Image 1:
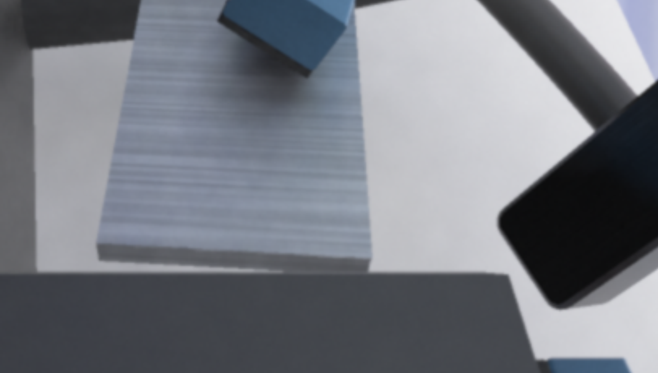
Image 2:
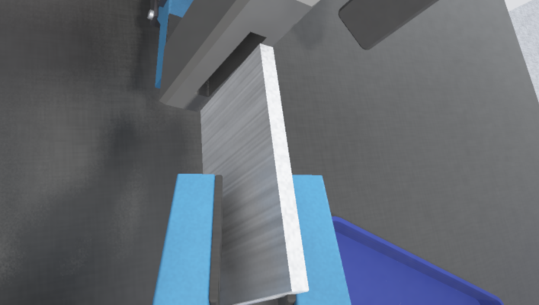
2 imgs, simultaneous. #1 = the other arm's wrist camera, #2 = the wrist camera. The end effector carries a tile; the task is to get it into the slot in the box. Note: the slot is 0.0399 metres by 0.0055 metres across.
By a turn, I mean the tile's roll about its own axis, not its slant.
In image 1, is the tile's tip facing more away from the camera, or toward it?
Toward

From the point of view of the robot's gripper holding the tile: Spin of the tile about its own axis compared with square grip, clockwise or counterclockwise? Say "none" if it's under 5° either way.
Clockwise
